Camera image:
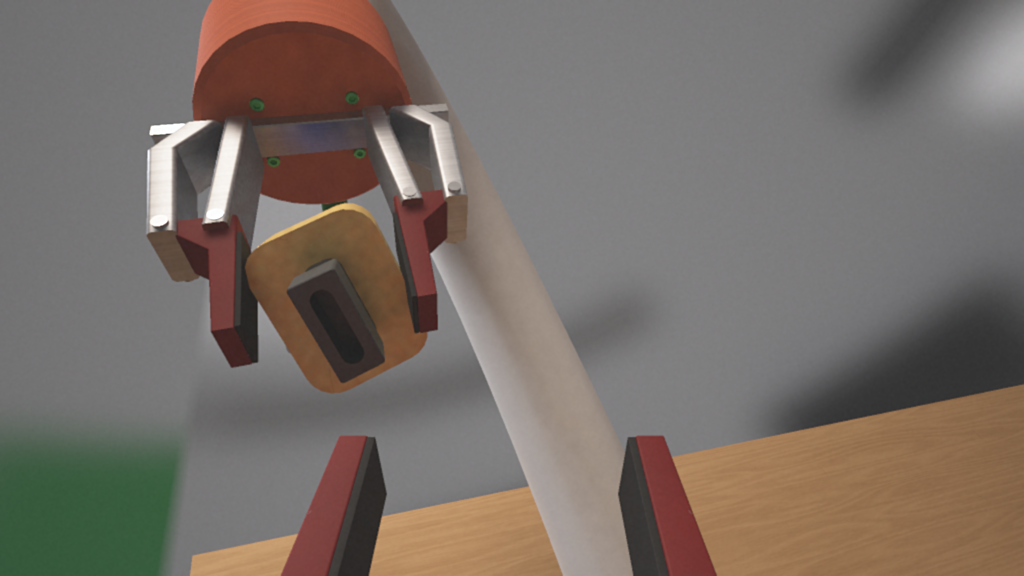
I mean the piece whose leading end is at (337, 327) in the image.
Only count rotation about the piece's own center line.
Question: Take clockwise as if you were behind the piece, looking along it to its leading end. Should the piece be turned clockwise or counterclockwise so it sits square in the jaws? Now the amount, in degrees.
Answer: counterclockwise, 18.2°

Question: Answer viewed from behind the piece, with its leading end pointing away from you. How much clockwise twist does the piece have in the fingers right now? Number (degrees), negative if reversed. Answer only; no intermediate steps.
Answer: 18.2

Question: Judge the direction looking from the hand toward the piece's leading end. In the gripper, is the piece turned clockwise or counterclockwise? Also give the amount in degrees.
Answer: clockwise, 18.2°
